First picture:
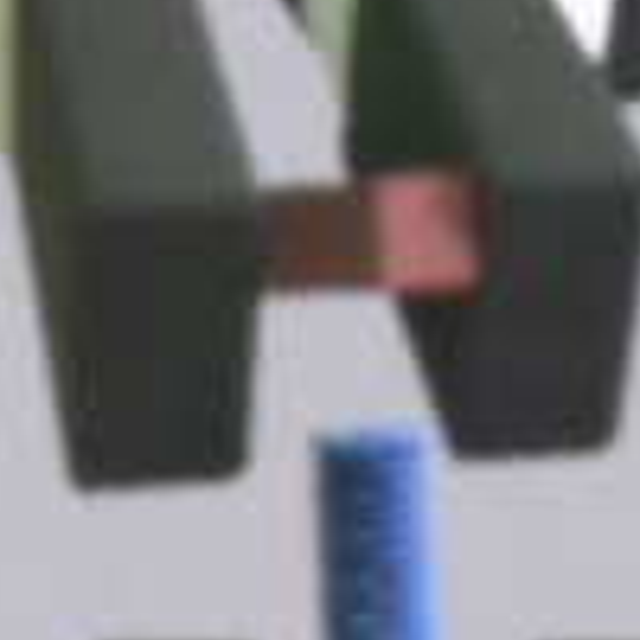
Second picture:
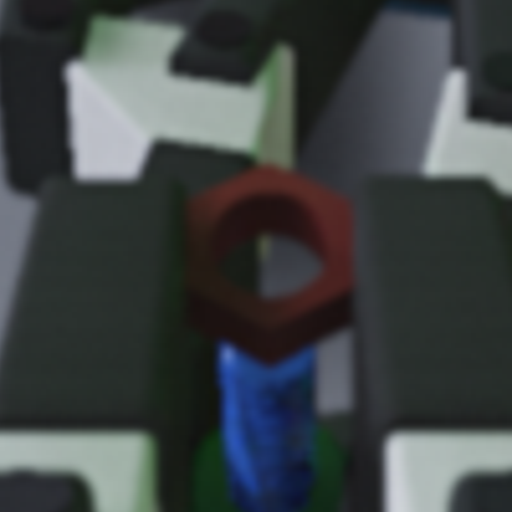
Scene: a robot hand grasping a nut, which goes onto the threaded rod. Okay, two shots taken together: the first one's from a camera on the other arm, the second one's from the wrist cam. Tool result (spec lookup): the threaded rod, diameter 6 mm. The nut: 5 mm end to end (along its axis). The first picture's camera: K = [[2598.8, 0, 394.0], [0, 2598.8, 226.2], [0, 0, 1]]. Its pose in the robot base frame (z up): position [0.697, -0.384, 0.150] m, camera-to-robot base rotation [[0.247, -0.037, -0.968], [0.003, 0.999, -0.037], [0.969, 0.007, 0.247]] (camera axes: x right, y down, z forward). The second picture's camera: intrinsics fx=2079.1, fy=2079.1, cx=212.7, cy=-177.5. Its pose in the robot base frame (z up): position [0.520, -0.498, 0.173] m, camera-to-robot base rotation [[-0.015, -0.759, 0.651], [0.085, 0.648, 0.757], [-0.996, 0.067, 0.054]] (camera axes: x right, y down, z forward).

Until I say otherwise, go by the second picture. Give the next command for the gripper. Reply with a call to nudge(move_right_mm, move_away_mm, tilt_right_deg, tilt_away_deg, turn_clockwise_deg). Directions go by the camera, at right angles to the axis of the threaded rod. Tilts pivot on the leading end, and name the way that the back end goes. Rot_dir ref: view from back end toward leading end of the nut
nudge(0.0, 0.0, 0, 0, 0)

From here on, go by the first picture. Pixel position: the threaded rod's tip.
(367, 431)

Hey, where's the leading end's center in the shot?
(359, 290)

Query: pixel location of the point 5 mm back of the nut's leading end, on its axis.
(353, 183)

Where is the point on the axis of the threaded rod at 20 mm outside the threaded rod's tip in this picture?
(343, 3)

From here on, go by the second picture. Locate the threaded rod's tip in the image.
(270, 341)

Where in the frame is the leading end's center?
(269, 287)

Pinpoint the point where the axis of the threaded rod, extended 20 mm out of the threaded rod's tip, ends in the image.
(269, 162)

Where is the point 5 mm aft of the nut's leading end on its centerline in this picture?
(269, 243)

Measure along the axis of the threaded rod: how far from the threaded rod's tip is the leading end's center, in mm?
7 mm

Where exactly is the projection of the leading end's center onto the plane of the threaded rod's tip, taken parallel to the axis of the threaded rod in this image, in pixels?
(270, 341)

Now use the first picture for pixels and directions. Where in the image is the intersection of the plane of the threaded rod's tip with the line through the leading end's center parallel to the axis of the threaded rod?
(367, 431)
